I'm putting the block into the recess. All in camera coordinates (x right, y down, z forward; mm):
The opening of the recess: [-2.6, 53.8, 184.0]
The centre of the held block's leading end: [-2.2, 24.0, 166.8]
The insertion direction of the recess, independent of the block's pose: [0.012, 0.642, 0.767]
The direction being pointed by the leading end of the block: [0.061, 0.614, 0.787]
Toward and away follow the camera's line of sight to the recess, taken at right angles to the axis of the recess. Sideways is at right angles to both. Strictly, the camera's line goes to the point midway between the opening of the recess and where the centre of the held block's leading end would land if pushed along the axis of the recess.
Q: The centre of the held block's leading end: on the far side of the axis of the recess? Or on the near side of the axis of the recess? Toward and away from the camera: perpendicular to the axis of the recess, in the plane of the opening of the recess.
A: far side
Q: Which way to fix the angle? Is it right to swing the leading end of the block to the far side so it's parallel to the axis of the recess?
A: no
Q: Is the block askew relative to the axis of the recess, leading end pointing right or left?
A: right
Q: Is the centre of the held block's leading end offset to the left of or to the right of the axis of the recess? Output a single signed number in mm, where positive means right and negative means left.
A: +1
